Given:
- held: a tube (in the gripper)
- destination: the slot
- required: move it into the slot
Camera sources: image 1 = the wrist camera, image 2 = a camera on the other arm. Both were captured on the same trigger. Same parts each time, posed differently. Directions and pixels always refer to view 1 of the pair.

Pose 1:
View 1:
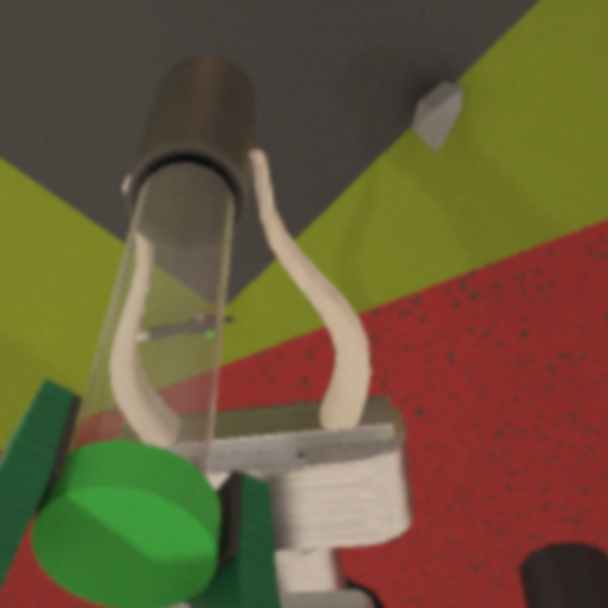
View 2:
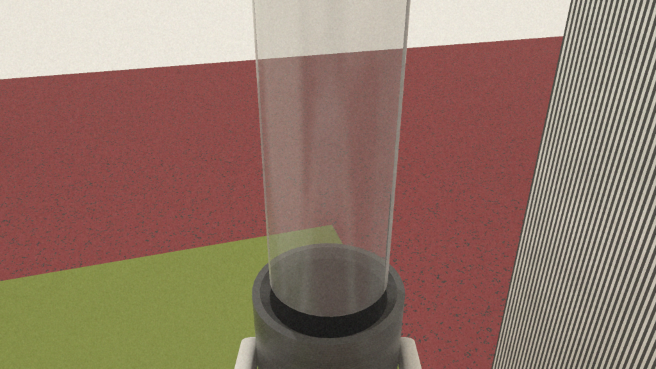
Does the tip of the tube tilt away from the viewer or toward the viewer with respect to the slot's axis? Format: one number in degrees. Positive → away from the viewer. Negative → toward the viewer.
0
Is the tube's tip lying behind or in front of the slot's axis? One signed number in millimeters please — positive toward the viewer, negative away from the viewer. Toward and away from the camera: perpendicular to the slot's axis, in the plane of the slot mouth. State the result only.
0.0
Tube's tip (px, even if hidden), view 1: [186, 205]
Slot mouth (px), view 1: [186, 201]
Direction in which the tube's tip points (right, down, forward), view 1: [0.16, -0.61, 0.77]

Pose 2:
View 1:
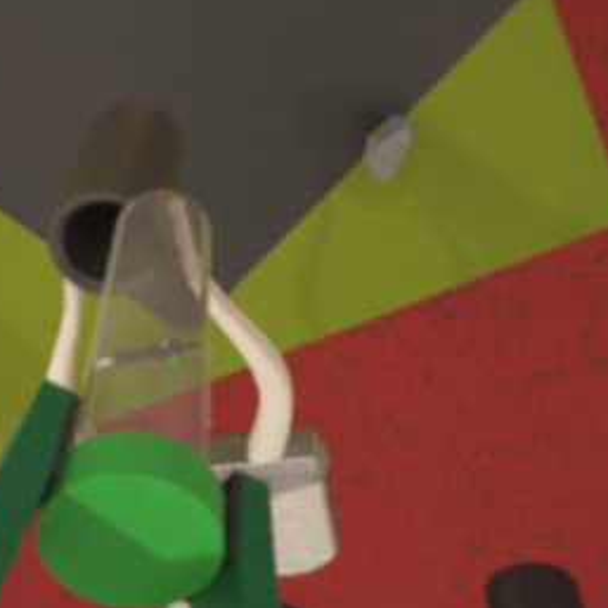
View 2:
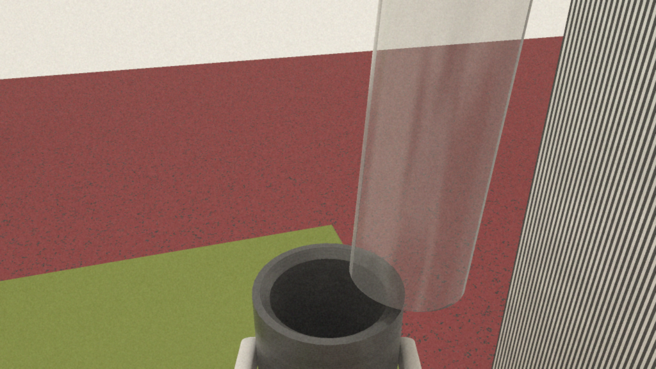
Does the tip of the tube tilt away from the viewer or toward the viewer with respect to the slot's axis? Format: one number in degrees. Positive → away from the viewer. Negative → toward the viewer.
4
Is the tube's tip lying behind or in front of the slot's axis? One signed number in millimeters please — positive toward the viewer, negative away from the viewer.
9.9
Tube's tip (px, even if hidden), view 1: [163, 231]
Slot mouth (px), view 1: [105, 247]
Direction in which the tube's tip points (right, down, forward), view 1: [0.11, -0.55, 0.83]
